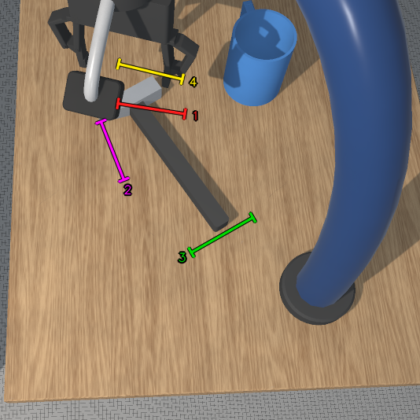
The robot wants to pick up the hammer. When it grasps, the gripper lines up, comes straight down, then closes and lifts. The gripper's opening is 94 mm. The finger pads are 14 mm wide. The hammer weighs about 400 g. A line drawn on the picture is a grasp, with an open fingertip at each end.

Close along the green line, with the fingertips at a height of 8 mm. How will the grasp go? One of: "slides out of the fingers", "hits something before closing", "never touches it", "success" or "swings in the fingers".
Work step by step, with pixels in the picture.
Open fingertips: [191, 252] and [252, 217]
Way in: clear.
Between the pads: nothing. They close 2 mm to the side of it.
Answer: never touches it
